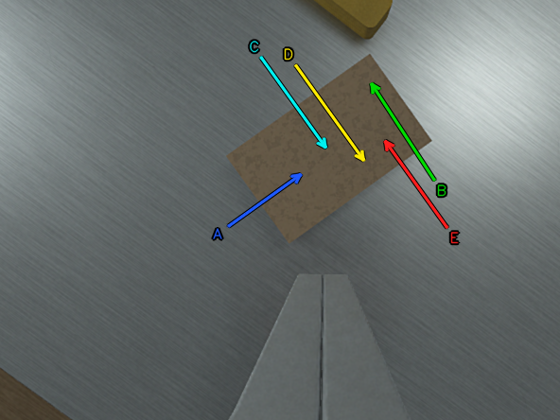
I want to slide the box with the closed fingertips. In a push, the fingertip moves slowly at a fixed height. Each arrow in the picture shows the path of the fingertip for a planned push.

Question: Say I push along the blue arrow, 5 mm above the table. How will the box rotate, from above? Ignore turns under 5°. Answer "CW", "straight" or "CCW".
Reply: straight

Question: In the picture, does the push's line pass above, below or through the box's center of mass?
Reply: Through it

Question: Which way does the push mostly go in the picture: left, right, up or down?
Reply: right

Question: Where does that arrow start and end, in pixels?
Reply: From [228, 225] to [300, 174]
